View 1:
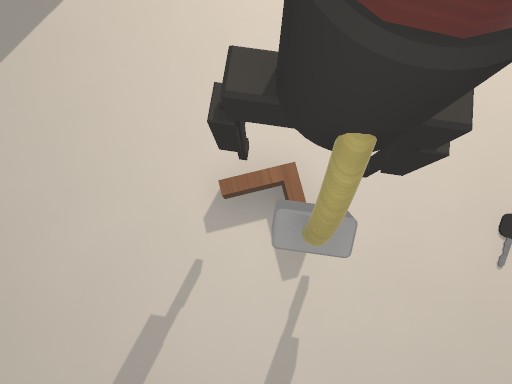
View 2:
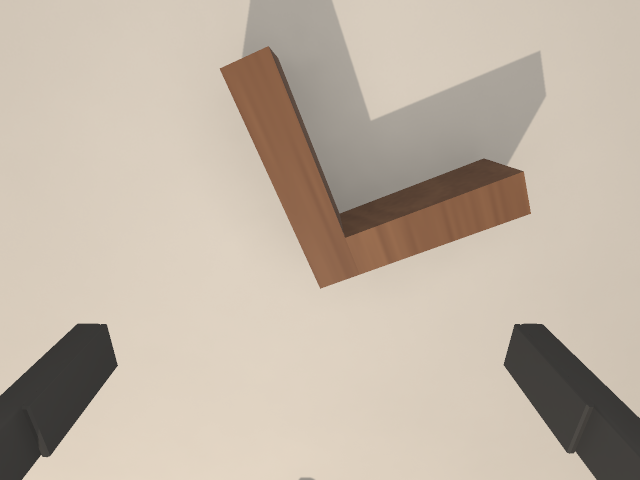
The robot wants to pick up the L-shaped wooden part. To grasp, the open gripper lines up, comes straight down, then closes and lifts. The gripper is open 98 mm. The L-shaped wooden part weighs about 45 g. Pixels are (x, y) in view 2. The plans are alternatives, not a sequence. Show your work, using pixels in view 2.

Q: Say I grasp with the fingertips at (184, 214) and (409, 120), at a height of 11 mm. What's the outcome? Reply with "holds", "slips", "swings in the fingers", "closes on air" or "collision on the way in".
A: Way in: clear.
The fingers overlap it by 19 mm from their tips.
Width at the pads: 16 mm
Once gripped, the pads press on it head-on.
Weight: about 45 g
Center of mass: (356, 192), 25 mm horizontally from the middle of where it's gripped
The pads can hold that.
Answer: holds

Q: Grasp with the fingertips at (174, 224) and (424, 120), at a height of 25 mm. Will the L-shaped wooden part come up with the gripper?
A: Way in: clear.
The fingers overlap it by 5 mm from their tips.
Width at the pads: 16 mm
Once gripped, the pads press on it head-on.
Weight: about 45 g
Center of mass: (356, 192), 25 mm horizontally from the middle of where it's gripped
The pads can hold that.
Answer: Yes

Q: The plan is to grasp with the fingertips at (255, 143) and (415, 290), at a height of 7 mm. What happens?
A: Way in: a finger hits the L-shaped wooden part at (252, 140).
Answer: A finger hits the L-shaped wooden part on the way in.

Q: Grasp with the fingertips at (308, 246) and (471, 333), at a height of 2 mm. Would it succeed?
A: Way in: a finger hits the L-shaped wooden part at (311, 268).
Answer: No

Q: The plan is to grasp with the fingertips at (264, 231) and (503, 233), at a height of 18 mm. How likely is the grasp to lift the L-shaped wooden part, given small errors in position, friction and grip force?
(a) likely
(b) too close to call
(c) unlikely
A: Way in: clear.
The fingers overlap it by 12 mm from their tips.
They meet a corner or a slope.
That's too steep for friction to hold.
Answer: c
